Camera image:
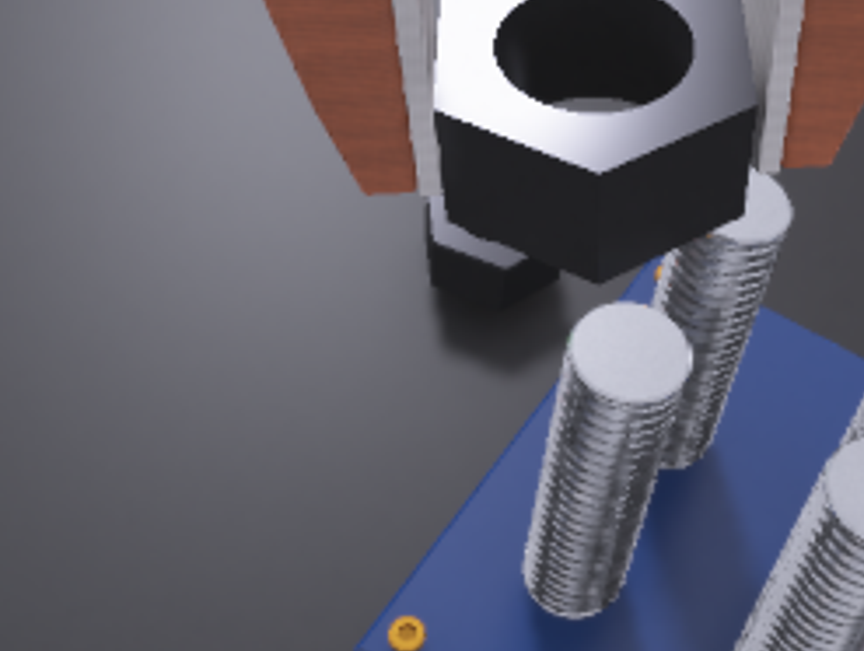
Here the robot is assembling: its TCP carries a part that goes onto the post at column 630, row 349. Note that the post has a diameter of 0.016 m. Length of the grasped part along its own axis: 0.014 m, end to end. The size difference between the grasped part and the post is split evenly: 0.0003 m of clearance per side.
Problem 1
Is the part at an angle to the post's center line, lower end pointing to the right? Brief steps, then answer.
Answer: Lower end at (594, 160)
10 mm back along its center line: (594, 77)
If it were straight, that would be at (610, 77)
The difference has a component of 15.5 px to the left
At about 11.84 px/mm, that's 15.5 / 11.84 = 1.3 mm
Its top leans asin(1.3 / 10) = 7° that way, so its lower end points to the right
Answer: Yes

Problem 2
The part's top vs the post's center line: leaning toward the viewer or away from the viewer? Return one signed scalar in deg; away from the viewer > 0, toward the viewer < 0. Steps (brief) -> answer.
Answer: Lower end at (594, 160)
10 mm back along its center line: (594, 77)
If it were straight, that would be at (610, 77)
The difference has a component of 2.1 px toward the viewer
At about 7.84 px/mm, that's 2.1 / 7.84 = 0.3 mm
Its top leans asin(0.3 / 10) = 2° that way, so its lower end points away from the viewer
Answer: -2

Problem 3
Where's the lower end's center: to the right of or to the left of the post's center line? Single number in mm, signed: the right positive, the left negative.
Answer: -8.1

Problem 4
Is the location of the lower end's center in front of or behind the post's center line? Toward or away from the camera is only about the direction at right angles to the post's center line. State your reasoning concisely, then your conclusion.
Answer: Lower end at (594, 160), post at (630, 349)
Gap along the axis ≈ 44.5 mm
Pushed straight on, it lands at (542, 431)
Its miss has a component of 99.2 px toward the viewer
Scale that way ≈ 6.94 px/mm
Offset = 99.2 / 6.94 = 14.3 mm
Answer: In front

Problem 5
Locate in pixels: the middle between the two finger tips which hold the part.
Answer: (593, 124)

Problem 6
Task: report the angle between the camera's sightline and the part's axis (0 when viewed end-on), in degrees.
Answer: 45

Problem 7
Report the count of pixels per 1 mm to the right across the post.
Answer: 8.2

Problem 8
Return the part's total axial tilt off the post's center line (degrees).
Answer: 8
